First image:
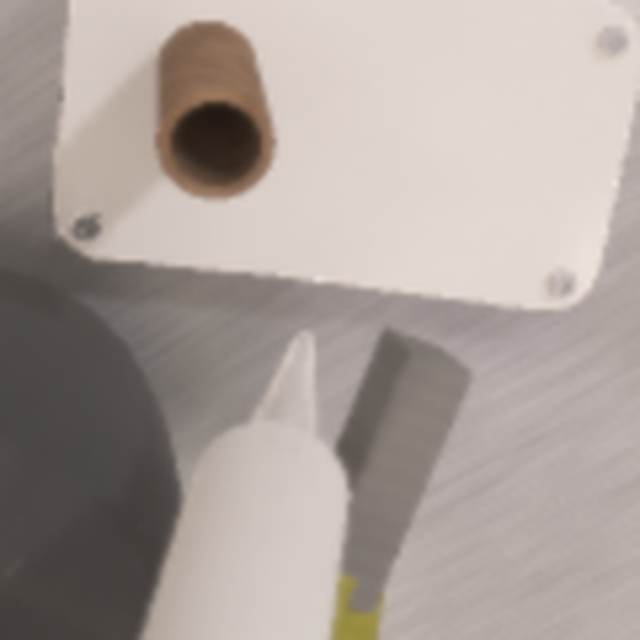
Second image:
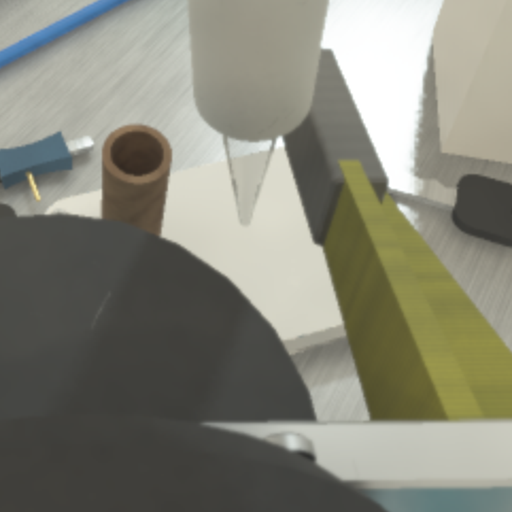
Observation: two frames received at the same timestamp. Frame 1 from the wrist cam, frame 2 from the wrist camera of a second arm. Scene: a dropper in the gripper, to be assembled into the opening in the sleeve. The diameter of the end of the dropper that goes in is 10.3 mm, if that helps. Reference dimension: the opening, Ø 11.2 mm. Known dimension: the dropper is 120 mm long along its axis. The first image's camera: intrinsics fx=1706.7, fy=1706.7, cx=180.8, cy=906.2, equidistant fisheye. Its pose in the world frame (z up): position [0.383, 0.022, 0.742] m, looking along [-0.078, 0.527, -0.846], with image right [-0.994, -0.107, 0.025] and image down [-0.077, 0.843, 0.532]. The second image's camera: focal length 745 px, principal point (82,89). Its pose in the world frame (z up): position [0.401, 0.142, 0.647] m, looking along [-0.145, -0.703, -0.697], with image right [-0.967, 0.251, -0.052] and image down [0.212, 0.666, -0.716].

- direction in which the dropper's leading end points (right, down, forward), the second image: [0.16, 0.56, 0.82]
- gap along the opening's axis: 4.8 mm
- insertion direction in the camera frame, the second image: [0.02, 0.61, 0.79]
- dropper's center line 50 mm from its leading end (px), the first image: (264,519)

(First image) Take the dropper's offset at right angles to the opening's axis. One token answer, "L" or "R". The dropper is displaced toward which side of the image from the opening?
R

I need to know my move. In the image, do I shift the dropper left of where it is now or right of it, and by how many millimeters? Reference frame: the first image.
Left of it, 6.8 mm
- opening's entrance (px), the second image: (137,152)
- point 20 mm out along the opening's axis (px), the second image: (141,94)
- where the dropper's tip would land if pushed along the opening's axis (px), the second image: (241,233)
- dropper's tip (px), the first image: (304,338)

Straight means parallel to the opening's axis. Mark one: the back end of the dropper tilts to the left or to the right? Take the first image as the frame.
left

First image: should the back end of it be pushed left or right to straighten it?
right
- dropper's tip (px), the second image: (244,221)

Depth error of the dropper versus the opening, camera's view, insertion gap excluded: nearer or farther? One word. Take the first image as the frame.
farther

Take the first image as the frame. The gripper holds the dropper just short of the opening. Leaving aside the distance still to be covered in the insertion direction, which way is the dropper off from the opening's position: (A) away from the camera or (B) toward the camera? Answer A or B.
A
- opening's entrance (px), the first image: (215,144)
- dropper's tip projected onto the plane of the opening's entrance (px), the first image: (302,325)
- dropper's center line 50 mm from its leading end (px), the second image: (253,66)
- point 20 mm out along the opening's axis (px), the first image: (220,189)

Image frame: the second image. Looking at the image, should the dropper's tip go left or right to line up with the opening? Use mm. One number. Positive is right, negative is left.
-23.1

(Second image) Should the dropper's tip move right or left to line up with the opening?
left
